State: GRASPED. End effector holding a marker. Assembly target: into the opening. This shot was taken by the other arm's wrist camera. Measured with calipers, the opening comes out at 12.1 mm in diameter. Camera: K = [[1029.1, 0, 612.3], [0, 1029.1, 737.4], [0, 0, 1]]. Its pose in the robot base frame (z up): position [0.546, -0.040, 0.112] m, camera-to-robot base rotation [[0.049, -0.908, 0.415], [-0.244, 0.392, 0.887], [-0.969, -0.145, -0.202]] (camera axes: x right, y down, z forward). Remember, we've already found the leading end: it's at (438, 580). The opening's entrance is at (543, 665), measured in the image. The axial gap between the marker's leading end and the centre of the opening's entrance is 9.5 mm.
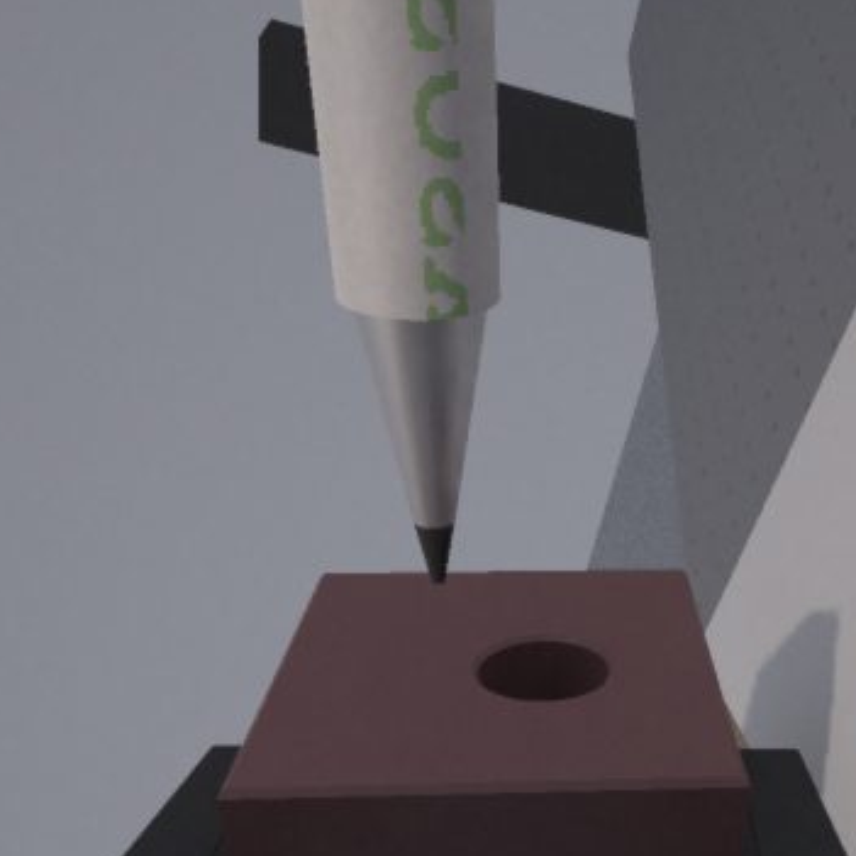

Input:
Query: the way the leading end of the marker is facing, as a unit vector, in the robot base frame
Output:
[-0.46, 0.87, -0.19]
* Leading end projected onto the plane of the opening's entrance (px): (446, 679)
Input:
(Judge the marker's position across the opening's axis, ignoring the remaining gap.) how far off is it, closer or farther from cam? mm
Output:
closer, 1.6 mm
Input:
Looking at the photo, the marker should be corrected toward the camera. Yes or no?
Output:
No
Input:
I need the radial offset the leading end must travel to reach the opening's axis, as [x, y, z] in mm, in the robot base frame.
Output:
[2.6, -0.5, -8.5]
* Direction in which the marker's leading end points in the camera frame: [-0.05, 0.79, 0.62]
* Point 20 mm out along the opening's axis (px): (537, 448)
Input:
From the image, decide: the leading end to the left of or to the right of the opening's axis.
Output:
Left
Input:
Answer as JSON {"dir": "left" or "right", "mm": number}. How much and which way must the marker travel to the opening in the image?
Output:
{"dir": "right", "mm": 8.8}
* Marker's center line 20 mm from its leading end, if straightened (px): (417, 331)
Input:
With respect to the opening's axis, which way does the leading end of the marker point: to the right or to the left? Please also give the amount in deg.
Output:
1.2° left
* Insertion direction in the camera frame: [-0.01, 0.85, 0.53]
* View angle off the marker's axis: 60.5°
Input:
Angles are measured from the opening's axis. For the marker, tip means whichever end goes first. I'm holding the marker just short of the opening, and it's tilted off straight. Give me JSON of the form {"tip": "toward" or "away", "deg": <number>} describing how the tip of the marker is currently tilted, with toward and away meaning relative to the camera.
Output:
{"tip": "away", "deg": 6.5}
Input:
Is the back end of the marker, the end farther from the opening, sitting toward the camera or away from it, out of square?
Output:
Toward the camera
